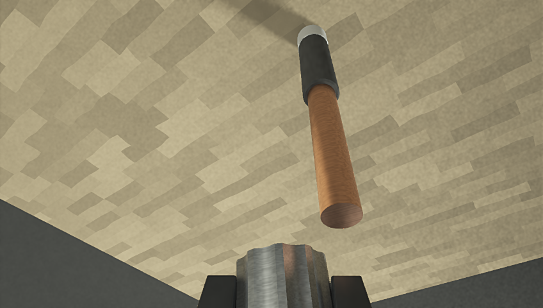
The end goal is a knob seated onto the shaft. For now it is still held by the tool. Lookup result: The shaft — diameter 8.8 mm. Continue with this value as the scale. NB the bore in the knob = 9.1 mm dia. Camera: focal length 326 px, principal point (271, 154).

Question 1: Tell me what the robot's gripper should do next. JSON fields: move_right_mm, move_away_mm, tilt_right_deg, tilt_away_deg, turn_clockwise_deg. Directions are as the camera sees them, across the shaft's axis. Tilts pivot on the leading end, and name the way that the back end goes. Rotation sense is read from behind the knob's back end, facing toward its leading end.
{"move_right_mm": 14.1, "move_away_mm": -14.7, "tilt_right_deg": -4, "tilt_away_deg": -7, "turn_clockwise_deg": 0}

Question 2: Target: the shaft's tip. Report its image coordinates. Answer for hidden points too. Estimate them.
(341, 216)

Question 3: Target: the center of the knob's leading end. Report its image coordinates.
(281, 263)

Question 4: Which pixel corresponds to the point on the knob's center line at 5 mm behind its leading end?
(282, 284)

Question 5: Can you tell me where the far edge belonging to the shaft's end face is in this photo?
(341, 228)

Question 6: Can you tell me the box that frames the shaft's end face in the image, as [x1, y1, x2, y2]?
[320, 202, 363, 228]

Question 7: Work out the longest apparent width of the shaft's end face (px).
43 px

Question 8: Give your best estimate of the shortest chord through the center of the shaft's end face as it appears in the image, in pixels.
26 px

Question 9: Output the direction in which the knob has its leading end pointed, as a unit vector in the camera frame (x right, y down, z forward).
[-0.05, -0.75, 0.66]

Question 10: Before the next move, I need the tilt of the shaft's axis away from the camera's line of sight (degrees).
53°

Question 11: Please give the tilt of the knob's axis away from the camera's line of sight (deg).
67°

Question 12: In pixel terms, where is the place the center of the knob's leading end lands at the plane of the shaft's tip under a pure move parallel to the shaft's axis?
(281, 257)

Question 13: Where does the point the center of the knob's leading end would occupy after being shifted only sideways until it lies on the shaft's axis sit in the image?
(342, 222)
